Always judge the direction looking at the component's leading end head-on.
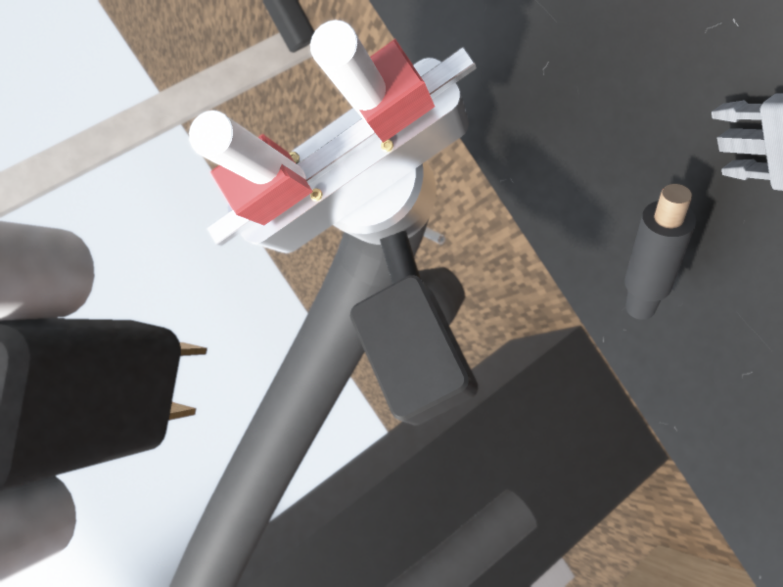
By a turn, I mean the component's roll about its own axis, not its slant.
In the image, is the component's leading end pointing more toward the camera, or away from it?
away
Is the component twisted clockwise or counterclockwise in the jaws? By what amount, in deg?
counterclockwise, 5°
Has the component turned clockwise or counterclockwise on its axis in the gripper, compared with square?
counterclockwise
